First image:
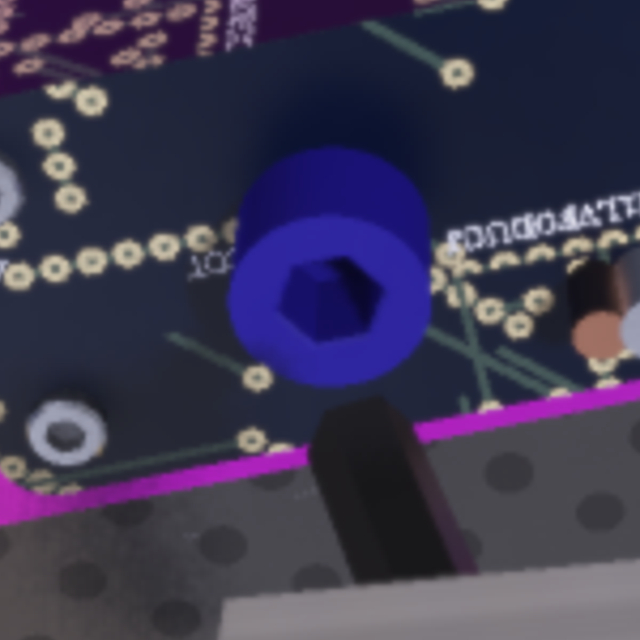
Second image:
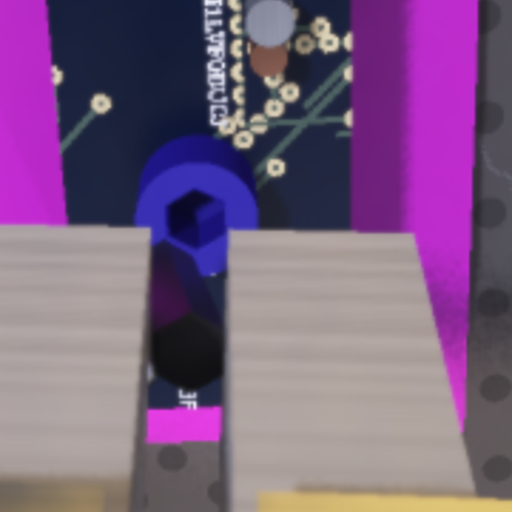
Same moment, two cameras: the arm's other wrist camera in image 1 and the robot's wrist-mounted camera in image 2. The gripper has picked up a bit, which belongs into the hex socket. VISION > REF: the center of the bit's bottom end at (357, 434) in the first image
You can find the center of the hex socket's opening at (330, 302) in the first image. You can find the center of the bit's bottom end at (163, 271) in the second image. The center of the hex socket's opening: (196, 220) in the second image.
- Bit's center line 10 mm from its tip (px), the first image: (409, 560)
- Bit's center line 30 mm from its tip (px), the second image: (186, 341)
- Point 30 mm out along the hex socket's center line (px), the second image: (191, 361)
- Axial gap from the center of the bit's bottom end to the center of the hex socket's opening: 17.1 mm
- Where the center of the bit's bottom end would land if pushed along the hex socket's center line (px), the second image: (168, 199)
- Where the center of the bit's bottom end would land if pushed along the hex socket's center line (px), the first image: (359, 258)
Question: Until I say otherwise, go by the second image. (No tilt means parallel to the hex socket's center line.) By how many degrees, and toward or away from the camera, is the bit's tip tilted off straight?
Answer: 15 degrees, away from the camera.
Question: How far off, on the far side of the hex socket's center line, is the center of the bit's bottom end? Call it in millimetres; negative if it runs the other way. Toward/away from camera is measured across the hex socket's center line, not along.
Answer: -2.1
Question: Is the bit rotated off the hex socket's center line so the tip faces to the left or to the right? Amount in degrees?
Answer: Left, 4°
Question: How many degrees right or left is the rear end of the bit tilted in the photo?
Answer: 4° right.
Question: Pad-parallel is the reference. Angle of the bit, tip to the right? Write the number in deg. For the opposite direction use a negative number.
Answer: -4
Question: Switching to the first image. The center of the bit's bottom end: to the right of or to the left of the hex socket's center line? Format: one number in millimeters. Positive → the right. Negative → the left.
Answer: 1.7
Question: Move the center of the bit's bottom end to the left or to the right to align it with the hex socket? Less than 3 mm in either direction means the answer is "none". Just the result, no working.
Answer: none
